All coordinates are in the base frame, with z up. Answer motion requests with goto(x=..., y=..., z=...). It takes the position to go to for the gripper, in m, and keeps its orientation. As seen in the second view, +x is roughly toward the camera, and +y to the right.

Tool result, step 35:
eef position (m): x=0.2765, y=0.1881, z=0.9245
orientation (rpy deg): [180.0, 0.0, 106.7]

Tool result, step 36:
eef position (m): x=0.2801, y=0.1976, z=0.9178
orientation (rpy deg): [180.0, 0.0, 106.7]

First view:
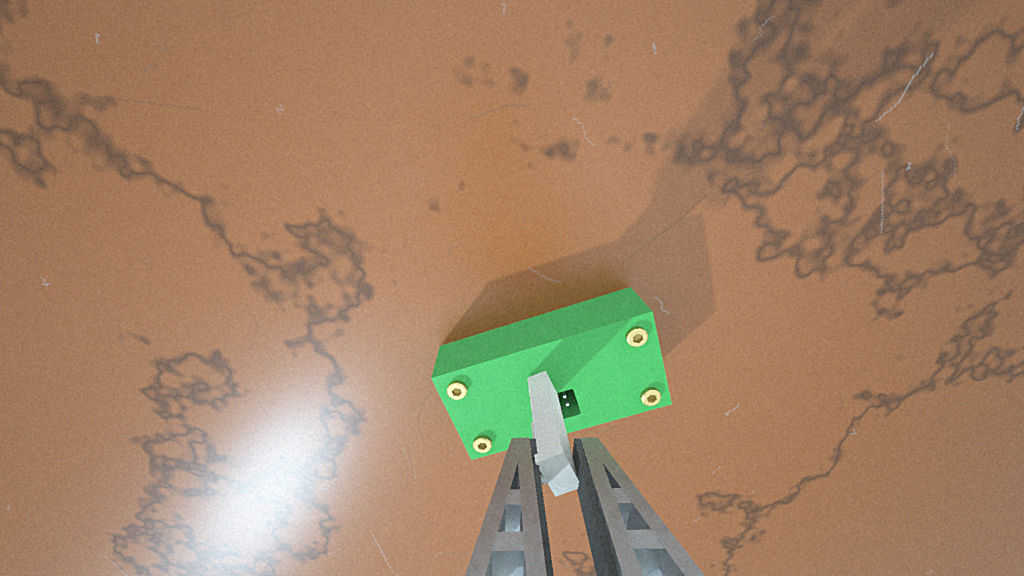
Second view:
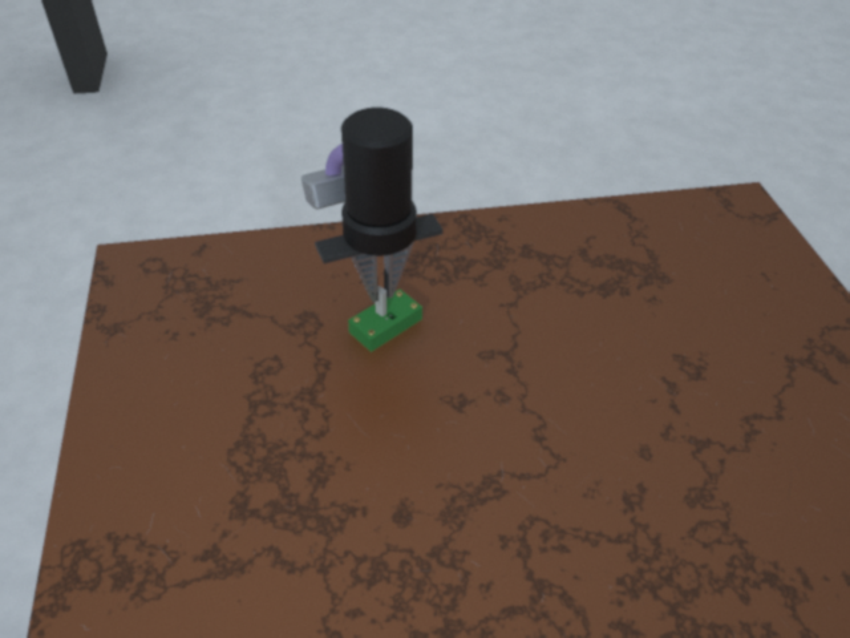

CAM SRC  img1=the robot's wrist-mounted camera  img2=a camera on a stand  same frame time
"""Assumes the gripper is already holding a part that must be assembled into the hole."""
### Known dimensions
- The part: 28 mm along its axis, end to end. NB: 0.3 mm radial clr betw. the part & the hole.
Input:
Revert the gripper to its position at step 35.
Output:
goto(x=0.2765, y=0.1881, z=0.9245)
